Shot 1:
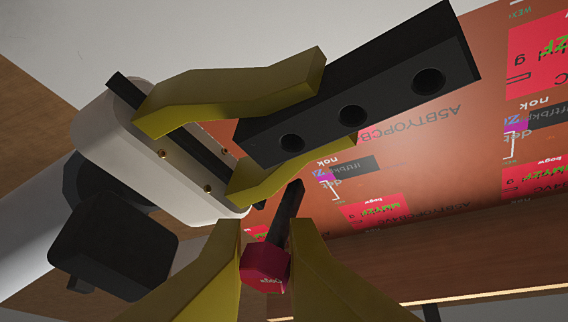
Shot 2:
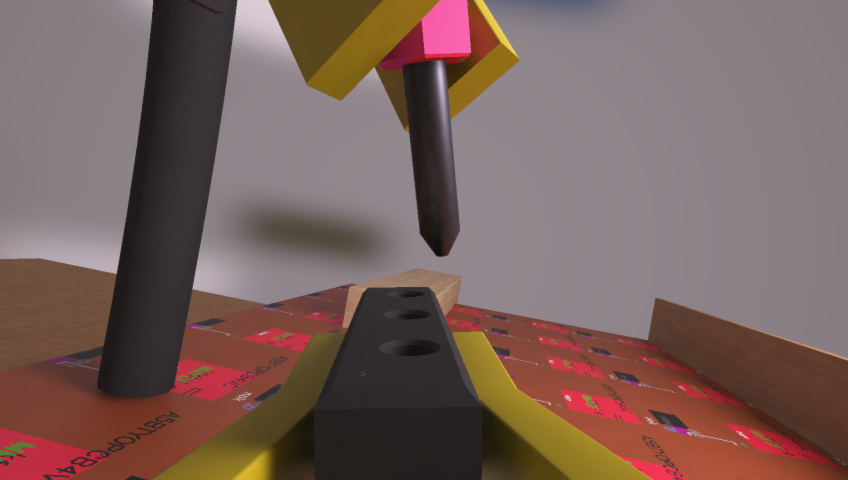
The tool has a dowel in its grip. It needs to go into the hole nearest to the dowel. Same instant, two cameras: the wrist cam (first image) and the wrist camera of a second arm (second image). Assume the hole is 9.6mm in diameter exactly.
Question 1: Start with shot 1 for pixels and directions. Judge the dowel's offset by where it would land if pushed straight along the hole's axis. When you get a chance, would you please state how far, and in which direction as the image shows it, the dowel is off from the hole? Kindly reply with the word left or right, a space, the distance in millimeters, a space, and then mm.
right 5.4 mm
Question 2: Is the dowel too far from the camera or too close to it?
Too far from the camera, by 3.3 mm.
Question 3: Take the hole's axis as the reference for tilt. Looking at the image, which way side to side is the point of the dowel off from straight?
Right
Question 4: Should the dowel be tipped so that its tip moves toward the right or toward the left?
Its tip should move toward the left.
